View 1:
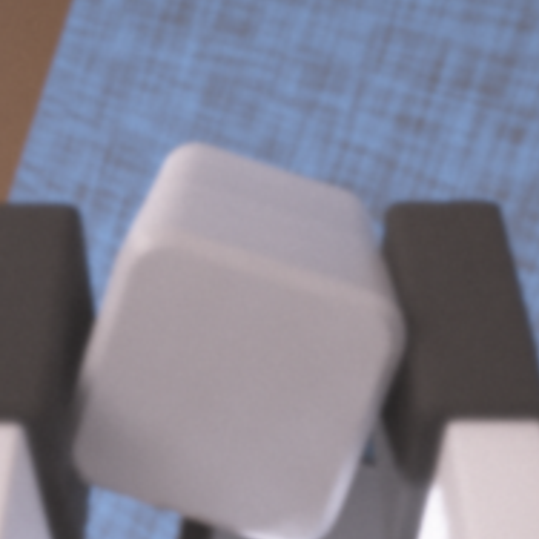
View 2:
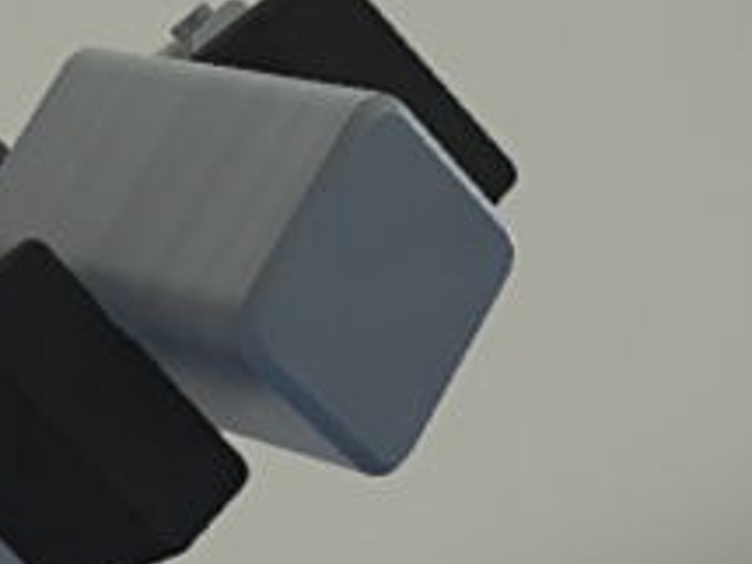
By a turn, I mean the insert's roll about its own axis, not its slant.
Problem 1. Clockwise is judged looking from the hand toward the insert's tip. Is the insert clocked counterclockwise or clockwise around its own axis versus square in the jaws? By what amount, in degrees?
clockwise, 19°

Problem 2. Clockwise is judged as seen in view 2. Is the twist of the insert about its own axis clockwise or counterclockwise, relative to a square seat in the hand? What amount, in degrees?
counterclockwise, 19°

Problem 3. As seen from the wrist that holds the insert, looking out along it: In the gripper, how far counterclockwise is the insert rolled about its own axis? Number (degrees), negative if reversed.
-19
